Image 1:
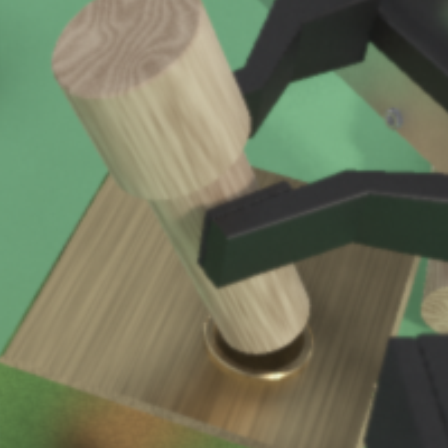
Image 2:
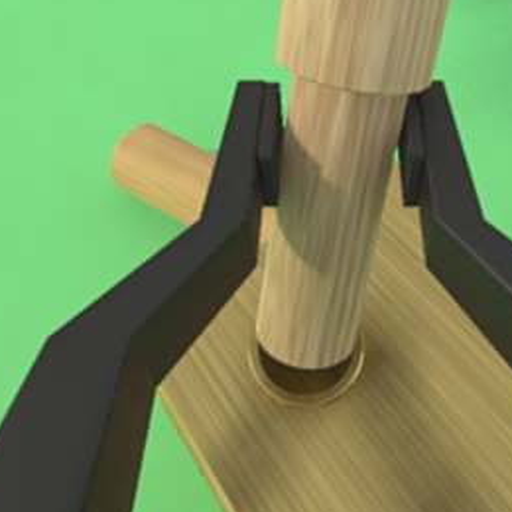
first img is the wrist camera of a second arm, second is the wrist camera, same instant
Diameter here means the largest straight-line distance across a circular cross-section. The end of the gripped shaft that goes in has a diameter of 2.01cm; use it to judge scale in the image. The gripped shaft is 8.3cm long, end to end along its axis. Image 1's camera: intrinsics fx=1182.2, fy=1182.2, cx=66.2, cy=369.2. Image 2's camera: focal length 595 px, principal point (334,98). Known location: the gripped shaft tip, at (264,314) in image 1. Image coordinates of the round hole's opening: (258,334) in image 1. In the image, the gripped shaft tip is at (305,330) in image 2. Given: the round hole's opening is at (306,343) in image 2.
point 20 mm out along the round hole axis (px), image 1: (274,271)
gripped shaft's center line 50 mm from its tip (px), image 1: (189,164)
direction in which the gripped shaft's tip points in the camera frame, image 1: [0.40, 0.52, 0.75]
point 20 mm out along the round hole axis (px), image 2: (304,299)
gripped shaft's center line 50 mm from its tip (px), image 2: (347,99)
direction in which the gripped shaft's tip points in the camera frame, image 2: [-0.16, 0.93, 0.33]
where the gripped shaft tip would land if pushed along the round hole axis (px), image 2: (306,344)
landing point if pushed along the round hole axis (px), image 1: (258,334)
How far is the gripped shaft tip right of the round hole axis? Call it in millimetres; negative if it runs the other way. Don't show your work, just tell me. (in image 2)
0
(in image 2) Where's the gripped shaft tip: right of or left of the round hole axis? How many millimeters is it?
0 mm
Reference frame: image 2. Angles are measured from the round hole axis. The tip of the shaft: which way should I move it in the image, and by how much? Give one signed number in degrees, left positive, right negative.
-10°
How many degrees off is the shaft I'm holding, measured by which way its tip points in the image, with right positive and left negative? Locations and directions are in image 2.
-10°
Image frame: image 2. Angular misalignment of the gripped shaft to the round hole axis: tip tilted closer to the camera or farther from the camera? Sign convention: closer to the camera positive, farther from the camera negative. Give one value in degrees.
25
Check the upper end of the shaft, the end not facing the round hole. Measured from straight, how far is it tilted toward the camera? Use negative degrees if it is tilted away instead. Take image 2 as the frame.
-25°
